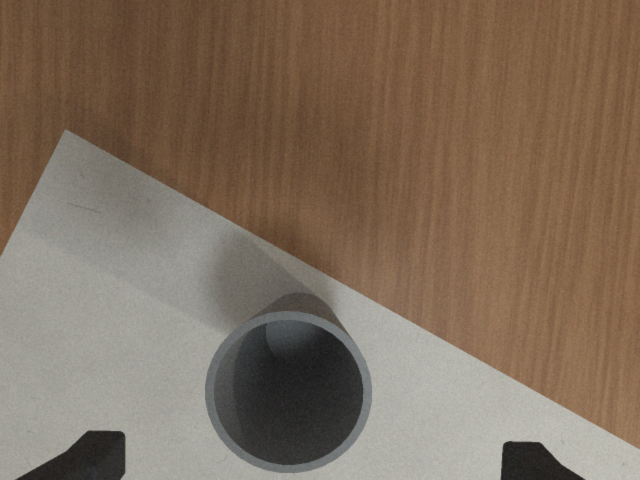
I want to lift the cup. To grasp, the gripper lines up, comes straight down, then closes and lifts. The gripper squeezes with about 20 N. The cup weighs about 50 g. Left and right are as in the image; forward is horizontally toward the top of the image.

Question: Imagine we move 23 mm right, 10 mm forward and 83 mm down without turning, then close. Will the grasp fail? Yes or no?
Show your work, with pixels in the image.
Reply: Open fingertips: (257, 326) and (471, 332)
Their height above the table: 53 mm
Way in: a finger hits the cup at (219, 347).
Answer: Yes

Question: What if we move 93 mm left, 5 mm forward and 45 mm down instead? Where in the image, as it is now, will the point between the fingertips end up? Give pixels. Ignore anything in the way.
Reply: (68, 373)

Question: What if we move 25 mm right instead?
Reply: (408, 457)

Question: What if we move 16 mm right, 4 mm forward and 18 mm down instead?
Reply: (367, 409)

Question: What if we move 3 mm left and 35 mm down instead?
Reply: (306, 397)

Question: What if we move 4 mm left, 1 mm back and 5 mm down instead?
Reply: (300, 450)

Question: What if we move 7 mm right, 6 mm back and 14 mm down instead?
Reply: (336, 450)
